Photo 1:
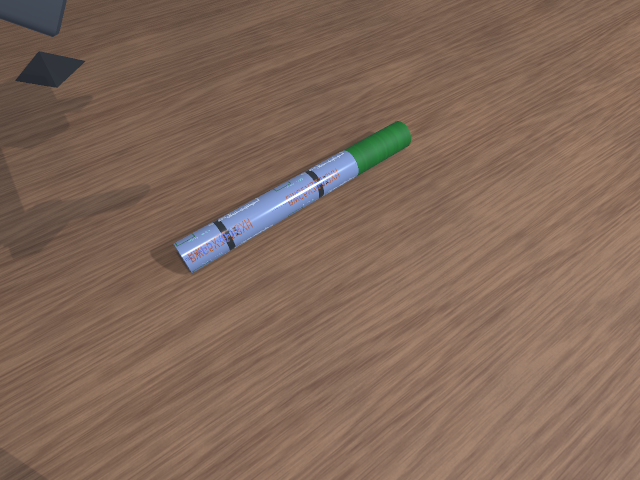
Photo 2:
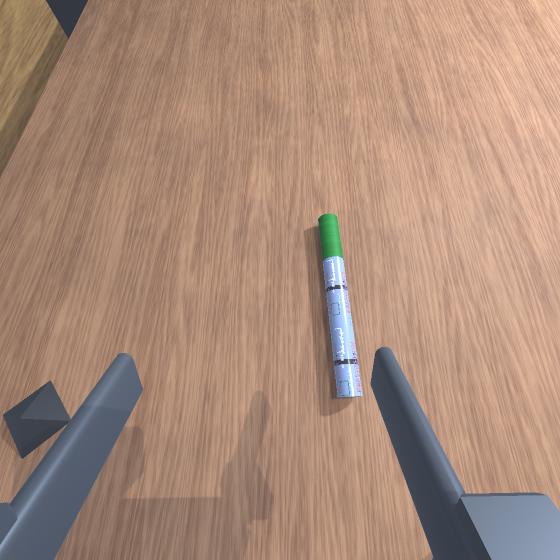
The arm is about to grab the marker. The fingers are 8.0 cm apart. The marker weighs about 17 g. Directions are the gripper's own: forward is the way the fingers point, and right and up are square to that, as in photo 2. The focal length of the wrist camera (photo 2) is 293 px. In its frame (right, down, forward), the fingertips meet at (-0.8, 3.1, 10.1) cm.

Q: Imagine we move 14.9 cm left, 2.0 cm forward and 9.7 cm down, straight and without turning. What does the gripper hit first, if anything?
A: Nothing

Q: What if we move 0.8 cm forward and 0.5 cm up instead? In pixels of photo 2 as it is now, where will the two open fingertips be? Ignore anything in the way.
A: (145, 345) and (368, 340)

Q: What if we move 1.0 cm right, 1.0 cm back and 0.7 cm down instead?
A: (162, 411) and (409, 406)
